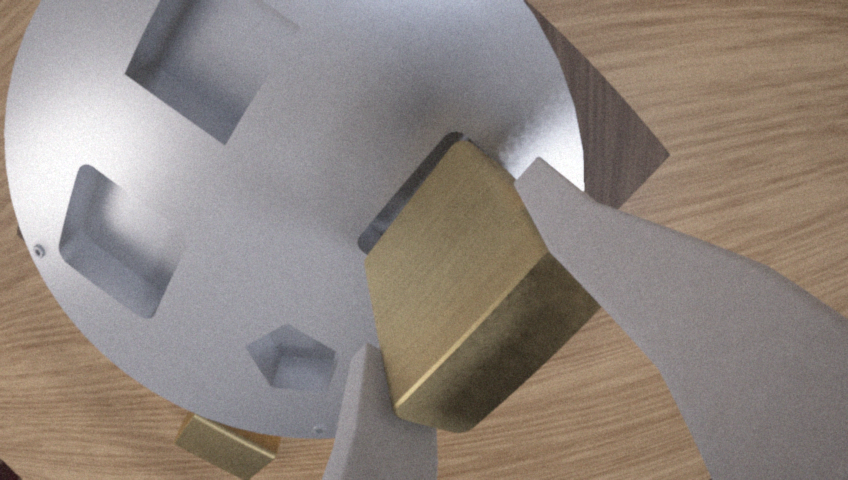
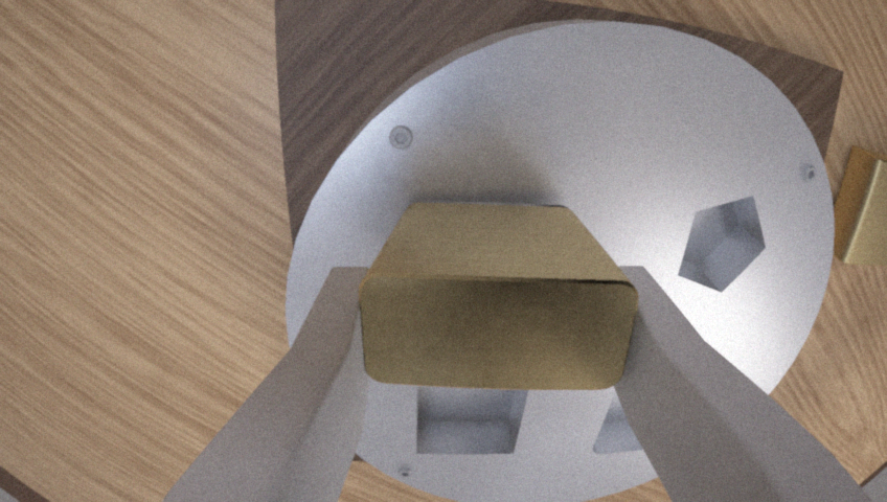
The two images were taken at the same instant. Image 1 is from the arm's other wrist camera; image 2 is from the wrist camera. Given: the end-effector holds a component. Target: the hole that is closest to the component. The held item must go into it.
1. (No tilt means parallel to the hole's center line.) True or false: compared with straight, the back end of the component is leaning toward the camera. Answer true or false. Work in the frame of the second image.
true

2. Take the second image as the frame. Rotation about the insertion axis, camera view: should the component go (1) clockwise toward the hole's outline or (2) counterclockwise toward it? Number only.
1

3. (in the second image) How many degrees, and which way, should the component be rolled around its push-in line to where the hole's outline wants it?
2° clockwise.

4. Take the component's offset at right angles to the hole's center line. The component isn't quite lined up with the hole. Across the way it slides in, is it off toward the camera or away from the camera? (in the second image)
toward

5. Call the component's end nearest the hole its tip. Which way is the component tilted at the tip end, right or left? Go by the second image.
Right

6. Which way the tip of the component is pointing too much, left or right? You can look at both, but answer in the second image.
It points too much to the right.

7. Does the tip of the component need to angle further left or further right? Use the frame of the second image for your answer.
Further left
